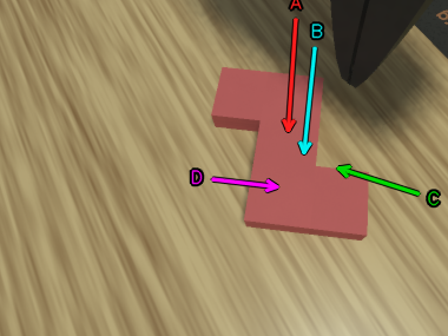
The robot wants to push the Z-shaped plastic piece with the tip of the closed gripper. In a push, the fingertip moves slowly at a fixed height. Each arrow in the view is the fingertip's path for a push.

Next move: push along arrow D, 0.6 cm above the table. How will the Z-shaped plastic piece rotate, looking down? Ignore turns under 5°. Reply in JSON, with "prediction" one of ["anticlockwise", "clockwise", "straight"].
{"prediction": "anticlockwise"}

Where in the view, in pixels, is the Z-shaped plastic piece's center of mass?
[287, 148]

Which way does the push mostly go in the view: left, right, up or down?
right

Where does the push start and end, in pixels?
From [213, 179] to [276, 186]
